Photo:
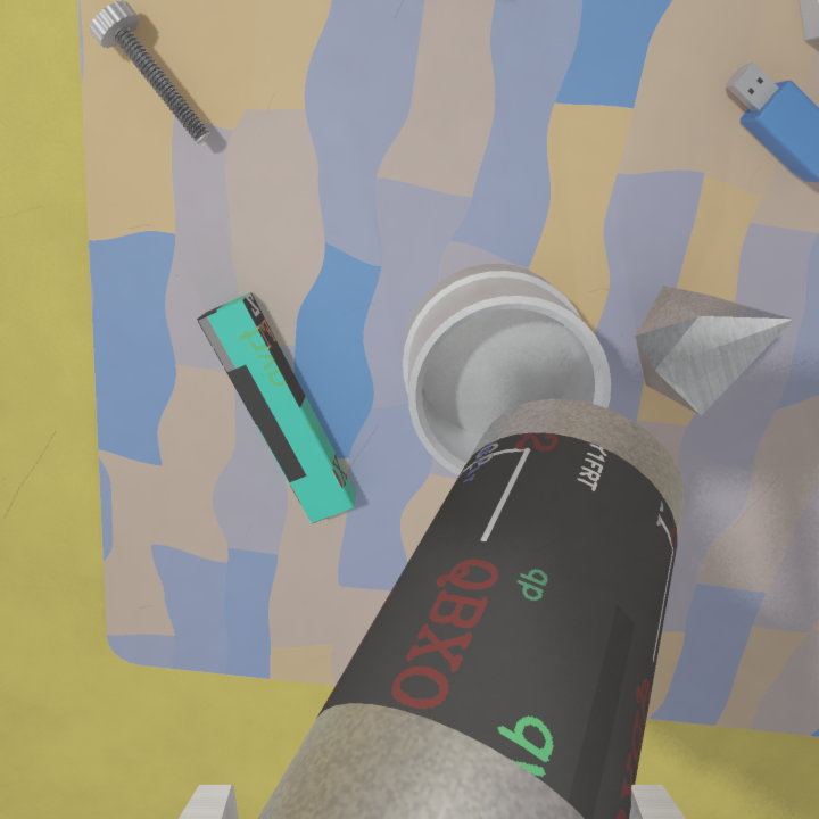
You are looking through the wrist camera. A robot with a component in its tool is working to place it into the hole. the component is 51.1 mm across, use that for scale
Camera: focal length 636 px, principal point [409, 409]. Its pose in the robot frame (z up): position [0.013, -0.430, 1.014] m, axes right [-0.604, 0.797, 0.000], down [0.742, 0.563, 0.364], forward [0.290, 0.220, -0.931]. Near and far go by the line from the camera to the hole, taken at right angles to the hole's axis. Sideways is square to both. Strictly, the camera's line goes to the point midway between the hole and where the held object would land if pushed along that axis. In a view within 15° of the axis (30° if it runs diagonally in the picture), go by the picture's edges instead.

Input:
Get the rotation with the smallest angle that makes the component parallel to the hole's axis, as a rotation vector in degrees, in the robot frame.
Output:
[-11, -28, 0]
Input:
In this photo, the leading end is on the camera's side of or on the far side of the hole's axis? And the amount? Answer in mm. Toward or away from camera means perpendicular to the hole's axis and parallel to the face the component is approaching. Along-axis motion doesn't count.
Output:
far side, 13.0 mm
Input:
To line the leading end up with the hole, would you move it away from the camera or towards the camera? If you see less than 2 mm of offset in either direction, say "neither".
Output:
towards
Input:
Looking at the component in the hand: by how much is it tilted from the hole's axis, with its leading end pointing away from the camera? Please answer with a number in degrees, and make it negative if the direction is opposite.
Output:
-2
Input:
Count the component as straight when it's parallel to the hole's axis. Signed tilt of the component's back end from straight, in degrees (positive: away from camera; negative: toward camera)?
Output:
+2°
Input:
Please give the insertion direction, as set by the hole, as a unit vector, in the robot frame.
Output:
[0.00, 0.00, -1.00]
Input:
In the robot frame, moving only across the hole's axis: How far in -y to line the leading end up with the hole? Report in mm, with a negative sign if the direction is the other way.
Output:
14.5
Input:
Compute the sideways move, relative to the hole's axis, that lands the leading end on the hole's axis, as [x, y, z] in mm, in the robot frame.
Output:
[0.2, -14.5, 0.0]
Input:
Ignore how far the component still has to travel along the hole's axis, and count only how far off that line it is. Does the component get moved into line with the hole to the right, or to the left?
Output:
left
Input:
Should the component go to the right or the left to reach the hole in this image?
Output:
The left
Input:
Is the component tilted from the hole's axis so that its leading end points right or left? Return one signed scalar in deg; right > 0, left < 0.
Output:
30
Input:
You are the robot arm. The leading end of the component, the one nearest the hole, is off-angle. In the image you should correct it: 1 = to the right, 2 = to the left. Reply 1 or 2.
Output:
2
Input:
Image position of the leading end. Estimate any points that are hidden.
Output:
[575, 479]
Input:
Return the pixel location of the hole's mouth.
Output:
[509, 396]
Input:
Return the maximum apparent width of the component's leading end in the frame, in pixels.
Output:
194 px
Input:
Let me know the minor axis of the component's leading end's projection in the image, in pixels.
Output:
138 px
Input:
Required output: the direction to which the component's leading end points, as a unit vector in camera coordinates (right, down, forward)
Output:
[0.43, -0.56, 0.71]
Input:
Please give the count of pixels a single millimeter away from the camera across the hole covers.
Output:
3.1
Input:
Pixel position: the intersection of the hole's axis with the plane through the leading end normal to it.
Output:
[531, 448]
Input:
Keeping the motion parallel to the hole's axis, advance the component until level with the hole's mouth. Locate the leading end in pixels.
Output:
[545, 422]
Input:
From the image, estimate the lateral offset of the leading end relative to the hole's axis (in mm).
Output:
14.5 mm
